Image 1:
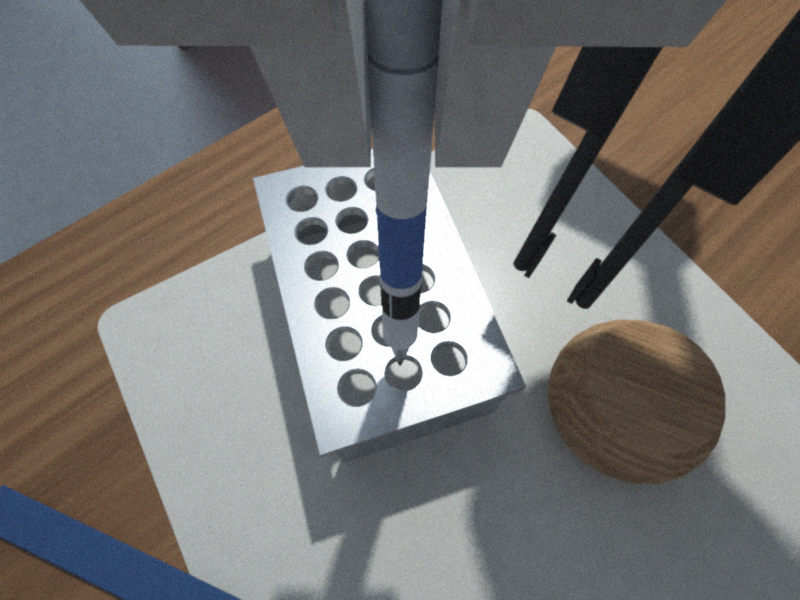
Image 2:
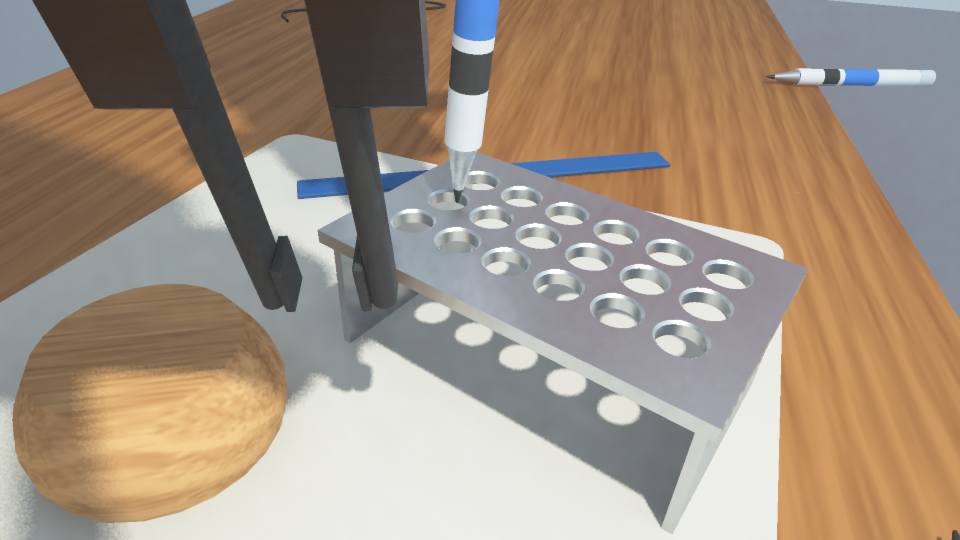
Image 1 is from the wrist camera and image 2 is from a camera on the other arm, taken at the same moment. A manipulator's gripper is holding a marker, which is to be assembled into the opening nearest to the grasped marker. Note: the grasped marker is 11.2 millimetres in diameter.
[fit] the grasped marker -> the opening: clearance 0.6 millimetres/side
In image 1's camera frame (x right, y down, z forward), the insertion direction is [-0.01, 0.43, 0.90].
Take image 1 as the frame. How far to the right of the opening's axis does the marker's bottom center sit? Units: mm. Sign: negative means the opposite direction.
-1.3
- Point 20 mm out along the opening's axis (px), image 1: x=404, y=353
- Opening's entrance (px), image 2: x=448, y=199
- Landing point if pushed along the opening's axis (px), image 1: x=400, y=364
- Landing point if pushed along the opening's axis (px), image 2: x=456, y=202
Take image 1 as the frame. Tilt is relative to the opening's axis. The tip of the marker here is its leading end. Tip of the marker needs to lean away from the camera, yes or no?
Yes
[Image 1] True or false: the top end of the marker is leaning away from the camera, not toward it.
True
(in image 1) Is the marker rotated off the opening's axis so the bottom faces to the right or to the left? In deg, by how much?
0°
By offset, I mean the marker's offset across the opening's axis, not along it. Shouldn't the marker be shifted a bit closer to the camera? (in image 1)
Yes
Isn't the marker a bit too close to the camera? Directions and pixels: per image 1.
No
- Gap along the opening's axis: 0.2 mm
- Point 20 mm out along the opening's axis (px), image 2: x=449, y=142
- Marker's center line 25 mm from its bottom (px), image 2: x=463, y=132
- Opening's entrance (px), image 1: x=403, y=372
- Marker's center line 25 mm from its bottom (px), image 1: x=400, y=329
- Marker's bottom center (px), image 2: x=456, y=201
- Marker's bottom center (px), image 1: x=400, y=364
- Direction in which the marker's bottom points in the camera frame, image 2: [-0.11, 0.74, 0.66]
